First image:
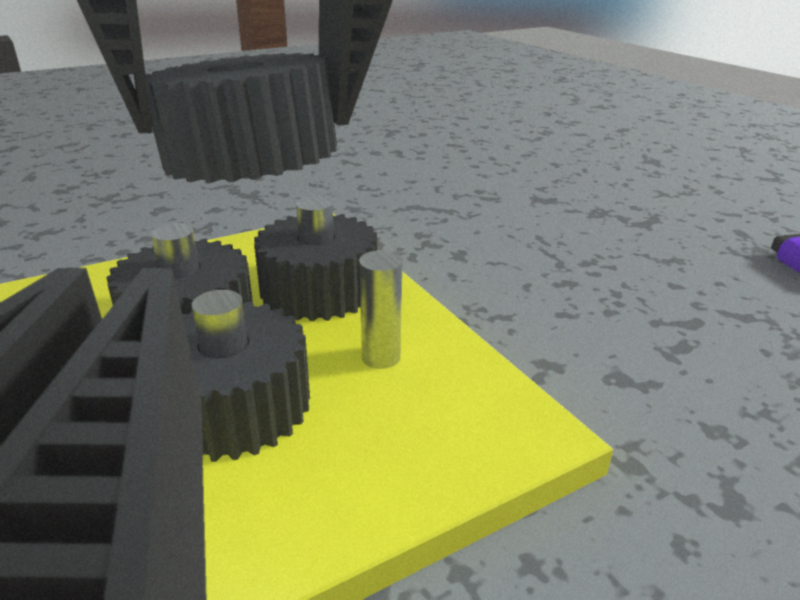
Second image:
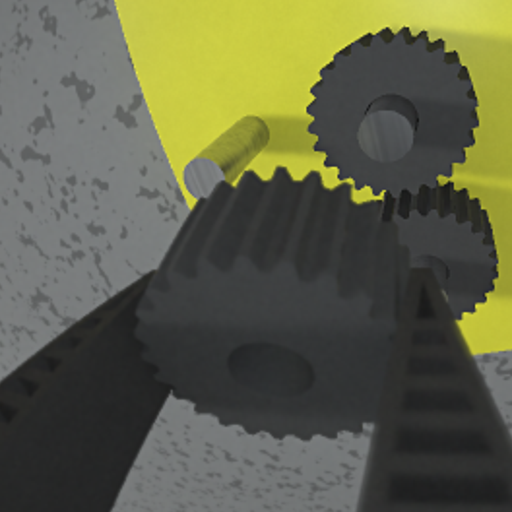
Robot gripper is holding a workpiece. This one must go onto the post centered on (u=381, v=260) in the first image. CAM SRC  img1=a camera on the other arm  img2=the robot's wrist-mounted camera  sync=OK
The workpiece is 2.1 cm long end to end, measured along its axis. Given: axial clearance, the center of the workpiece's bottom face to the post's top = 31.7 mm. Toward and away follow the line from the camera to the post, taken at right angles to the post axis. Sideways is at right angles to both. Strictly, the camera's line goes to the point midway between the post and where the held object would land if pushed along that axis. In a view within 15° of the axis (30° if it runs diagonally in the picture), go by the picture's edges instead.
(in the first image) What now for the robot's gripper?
Swing the workpiece's back end 4.9° right and 4.2° closer to the camera, pivoting on its leading end. Shift the workpiece 32 mm right and 2 mm farther from the camera. Then guide it straight on.
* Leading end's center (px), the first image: (252, 156)
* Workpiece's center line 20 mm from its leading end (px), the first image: (235, 71)
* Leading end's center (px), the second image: (292, 274)
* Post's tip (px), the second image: (203, 180)
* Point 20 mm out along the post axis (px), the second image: (165, 221)
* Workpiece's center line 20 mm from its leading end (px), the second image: (271, 366)
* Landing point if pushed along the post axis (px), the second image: (328, 193)
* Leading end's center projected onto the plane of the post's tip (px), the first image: (264, 268)
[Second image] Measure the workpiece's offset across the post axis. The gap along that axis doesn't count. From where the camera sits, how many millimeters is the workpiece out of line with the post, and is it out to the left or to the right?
27 mm, to the right
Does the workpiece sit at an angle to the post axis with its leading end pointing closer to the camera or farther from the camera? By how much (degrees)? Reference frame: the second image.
Closer, 1.0°
